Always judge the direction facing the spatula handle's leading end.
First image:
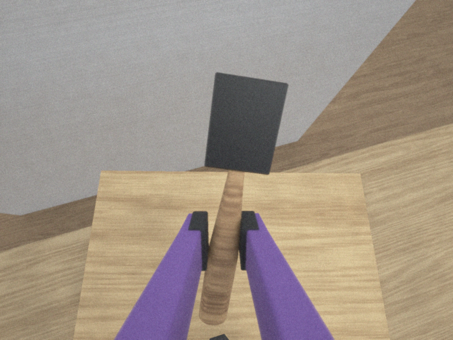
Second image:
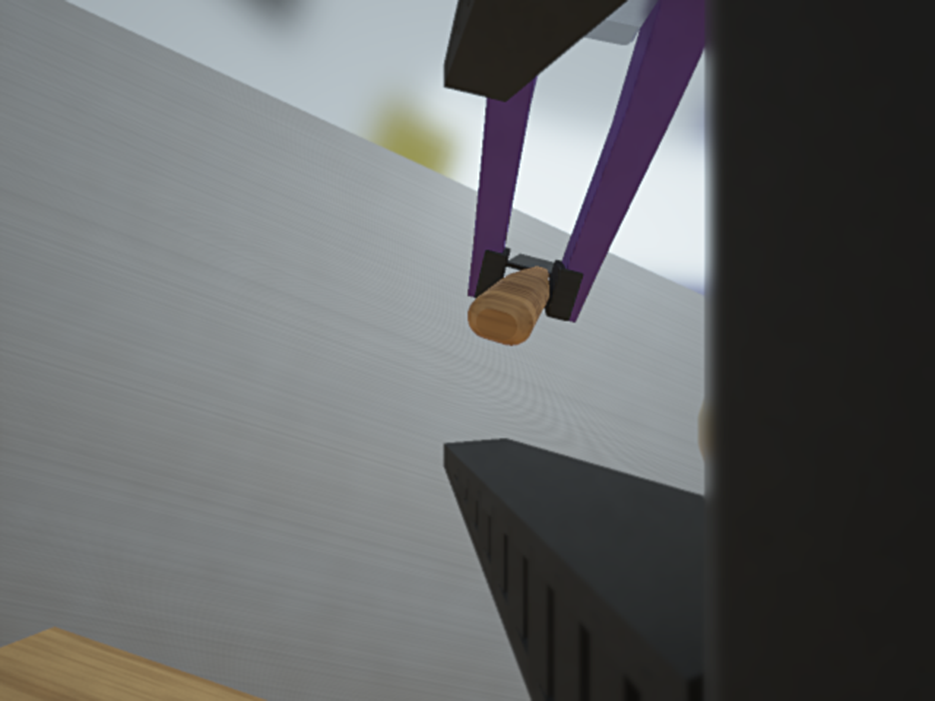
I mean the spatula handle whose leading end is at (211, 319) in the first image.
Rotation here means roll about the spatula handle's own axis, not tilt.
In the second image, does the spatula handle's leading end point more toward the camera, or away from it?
toward
